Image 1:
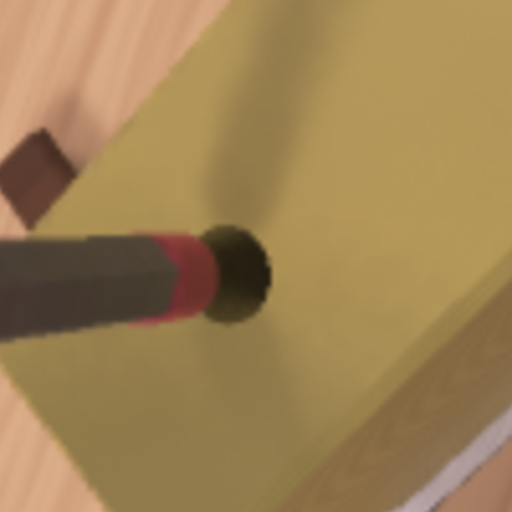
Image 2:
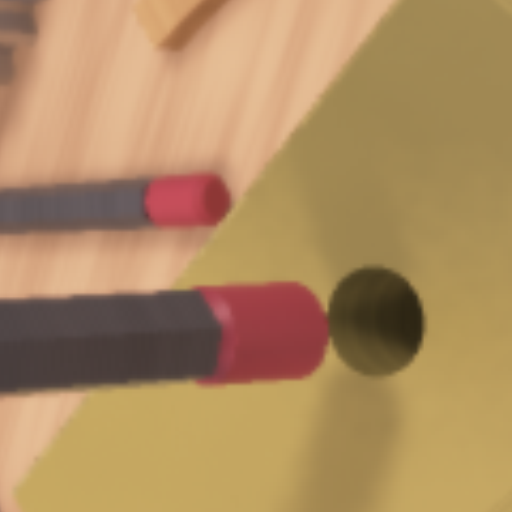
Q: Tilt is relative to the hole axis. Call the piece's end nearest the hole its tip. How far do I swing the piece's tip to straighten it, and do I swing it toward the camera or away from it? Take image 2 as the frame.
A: 10°, away from the camera
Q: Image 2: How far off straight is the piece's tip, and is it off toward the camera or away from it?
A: 10°, toward the camera
